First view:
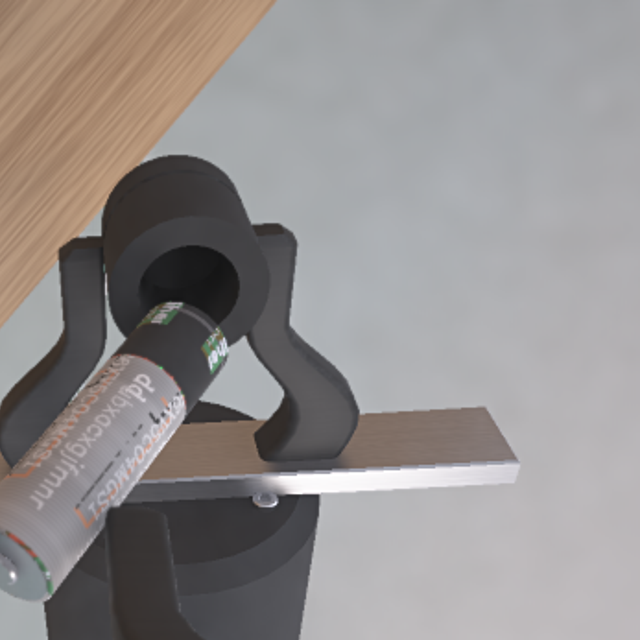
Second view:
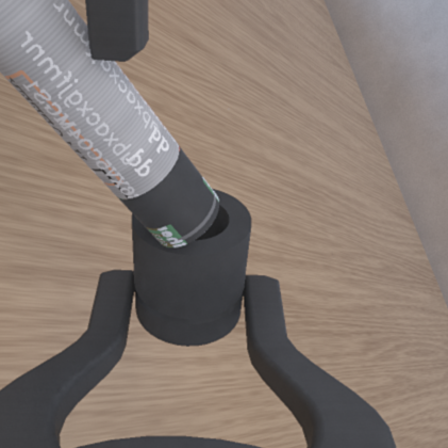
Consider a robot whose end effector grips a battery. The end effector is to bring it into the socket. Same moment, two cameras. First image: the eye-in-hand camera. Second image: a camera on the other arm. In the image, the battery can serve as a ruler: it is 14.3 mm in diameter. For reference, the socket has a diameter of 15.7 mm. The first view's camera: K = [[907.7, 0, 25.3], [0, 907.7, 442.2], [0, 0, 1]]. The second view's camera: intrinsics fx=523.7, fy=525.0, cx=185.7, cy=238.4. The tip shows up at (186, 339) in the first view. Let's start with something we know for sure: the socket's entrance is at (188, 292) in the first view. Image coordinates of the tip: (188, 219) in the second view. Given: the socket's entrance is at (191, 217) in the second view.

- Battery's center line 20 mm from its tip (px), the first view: (122, 418)
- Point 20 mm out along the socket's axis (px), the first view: (205, 360)
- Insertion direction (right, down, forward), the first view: [0.02, -0.61, 0.79]
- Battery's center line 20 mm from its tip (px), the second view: (126, 145)
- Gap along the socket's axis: 0.0039 m
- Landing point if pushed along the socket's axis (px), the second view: (187, 235)
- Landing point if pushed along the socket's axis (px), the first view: (183, 326)

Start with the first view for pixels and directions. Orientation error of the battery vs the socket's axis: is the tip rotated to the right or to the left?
Right

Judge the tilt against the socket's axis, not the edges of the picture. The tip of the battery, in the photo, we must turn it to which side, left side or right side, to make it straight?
left

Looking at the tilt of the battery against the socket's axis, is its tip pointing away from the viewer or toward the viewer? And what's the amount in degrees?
0°

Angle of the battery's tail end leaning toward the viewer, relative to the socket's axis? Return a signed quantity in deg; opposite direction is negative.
0

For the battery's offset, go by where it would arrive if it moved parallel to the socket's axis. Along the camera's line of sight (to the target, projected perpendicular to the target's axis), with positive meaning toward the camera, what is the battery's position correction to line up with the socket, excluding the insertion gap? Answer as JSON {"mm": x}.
{"mm": 5.9}

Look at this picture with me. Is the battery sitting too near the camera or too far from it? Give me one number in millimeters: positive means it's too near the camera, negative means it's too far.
-5.9 mm

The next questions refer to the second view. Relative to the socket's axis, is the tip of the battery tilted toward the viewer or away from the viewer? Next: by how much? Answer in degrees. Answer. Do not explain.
8° away

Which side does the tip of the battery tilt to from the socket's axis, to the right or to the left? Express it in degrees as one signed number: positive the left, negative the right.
-33

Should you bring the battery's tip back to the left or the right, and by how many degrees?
The left, 33°
